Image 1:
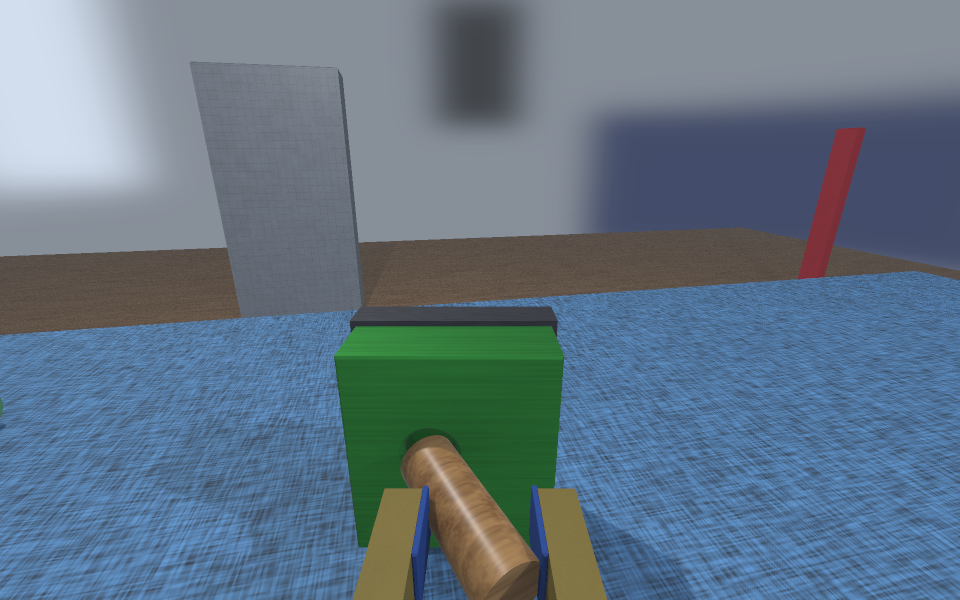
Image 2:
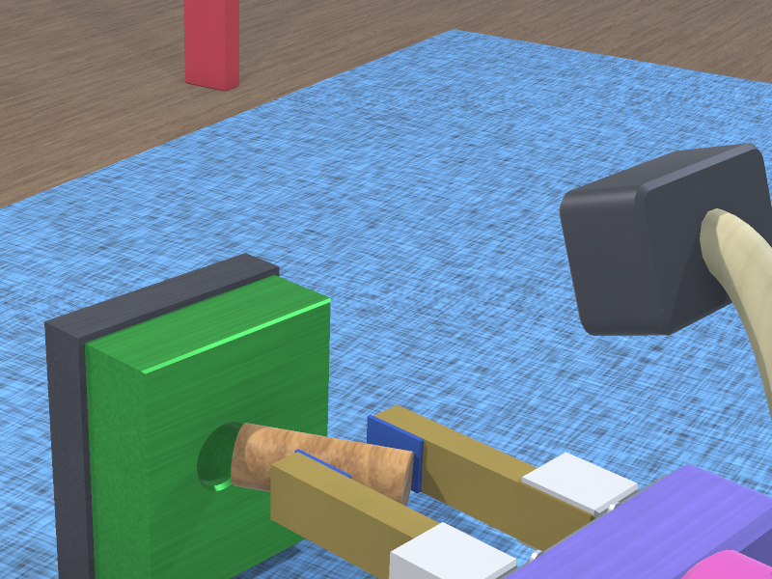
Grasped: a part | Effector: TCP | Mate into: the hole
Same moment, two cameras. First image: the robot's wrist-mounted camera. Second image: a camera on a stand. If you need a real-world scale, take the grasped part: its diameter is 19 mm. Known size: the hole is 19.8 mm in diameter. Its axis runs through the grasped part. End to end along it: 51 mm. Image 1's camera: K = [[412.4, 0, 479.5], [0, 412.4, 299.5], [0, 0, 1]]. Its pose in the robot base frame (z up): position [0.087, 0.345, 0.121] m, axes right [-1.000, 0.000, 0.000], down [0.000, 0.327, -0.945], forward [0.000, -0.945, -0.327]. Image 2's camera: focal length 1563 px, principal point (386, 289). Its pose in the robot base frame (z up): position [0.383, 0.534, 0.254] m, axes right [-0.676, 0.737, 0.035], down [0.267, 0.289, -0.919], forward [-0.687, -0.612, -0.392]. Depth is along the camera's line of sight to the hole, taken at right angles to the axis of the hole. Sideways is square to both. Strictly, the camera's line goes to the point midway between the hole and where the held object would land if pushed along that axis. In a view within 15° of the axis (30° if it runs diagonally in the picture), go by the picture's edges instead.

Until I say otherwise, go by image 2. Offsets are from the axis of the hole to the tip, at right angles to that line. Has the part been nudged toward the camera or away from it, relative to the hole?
Toward it
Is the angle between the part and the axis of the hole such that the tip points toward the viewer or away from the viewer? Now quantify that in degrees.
toward, 26°
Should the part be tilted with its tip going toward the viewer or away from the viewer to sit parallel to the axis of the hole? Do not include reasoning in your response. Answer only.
away
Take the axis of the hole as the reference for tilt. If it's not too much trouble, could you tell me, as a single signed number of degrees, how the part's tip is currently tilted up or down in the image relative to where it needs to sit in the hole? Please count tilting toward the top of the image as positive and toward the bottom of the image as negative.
-17°
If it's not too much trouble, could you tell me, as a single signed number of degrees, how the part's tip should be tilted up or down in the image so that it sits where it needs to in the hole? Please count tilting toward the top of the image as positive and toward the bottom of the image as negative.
+17°
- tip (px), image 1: (427, 459)
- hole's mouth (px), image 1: (430, 454)
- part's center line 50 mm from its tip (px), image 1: (511, 590)
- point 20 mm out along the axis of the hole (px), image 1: (422, 498)
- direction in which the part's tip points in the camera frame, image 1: [-0.51, -0.32, 0.80]
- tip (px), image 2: (240, 454)
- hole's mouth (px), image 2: (224, 456)
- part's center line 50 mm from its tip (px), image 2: (404, 483)
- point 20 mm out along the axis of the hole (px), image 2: (270, 480)
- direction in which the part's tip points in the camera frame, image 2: [-0.97, -0.15, 0.16]
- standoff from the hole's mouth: 7.1 mm
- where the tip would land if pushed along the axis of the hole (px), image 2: (224, 445)
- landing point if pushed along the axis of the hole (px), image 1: (429, 445)
